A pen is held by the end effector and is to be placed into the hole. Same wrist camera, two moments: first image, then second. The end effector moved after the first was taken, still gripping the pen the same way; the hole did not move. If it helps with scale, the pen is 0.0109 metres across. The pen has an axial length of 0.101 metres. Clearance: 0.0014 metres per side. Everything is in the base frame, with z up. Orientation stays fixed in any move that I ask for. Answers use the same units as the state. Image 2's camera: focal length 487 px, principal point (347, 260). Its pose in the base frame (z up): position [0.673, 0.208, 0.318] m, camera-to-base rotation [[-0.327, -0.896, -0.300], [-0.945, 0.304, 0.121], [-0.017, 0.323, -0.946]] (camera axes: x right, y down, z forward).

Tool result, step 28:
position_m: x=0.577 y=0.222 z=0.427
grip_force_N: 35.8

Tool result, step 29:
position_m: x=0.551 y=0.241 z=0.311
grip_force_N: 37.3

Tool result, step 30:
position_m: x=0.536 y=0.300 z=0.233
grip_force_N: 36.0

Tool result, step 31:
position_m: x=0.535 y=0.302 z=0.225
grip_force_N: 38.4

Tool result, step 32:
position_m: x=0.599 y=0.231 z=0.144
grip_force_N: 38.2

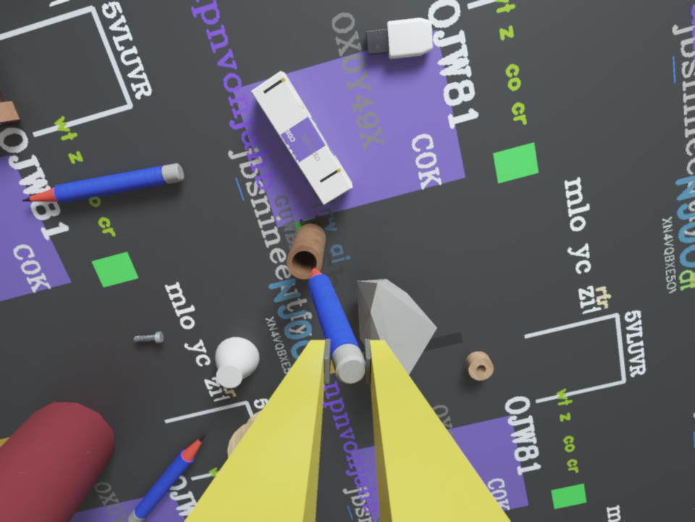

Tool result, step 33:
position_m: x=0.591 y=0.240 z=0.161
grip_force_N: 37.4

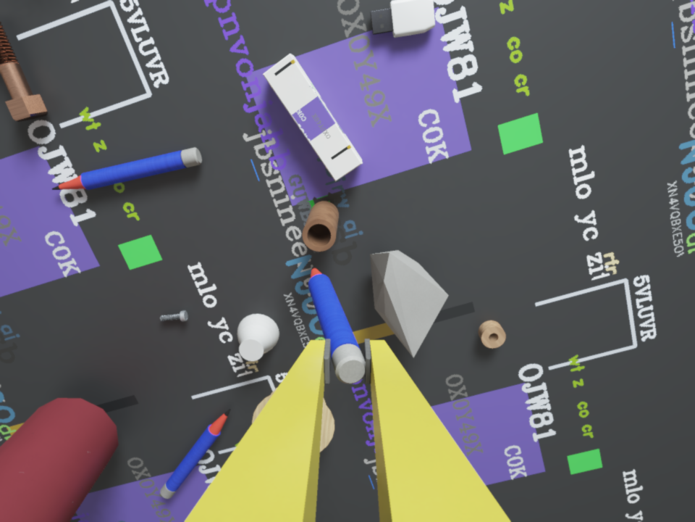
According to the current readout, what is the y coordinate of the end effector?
0.240

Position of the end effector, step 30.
x=0.536 y=0.300 z=0.233

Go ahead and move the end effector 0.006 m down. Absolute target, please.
x=0.591 y=0.240 z=0.155
